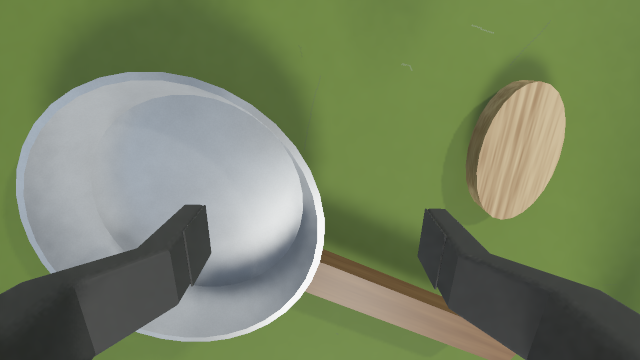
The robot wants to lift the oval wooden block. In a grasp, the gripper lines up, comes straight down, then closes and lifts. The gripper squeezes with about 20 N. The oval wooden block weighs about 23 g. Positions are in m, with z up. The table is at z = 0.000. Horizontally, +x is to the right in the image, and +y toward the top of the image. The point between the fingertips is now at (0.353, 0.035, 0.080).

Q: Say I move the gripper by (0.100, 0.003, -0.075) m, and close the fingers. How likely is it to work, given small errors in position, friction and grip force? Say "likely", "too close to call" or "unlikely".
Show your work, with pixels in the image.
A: Open fingertips: (423, 160) and (552, 162)
Their height above the table: 0.005 m
Way in: clear.
The fingers overlap it by 0.009 m from their tips.
Width at the pads: 0.044 m
Once gripped, the pads press on it head-on.
Weight: about 23 g
Center of mass: (512, 152), 0.006 m horizontally from the middle of where it's gripped
The pads can hold that.
Answer: likely

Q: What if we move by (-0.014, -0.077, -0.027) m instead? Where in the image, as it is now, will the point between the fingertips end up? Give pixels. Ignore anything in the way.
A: (290, 333)

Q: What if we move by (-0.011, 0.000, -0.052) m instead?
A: (294, 179)

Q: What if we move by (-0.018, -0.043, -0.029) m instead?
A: (281, 276)

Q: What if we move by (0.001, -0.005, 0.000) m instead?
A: (318, 242)

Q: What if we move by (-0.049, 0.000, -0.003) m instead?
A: (181, 227)

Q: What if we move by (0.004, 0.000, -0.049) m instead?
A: (324, 182)

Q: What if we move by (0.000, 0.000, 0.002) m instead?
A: (315, 234)
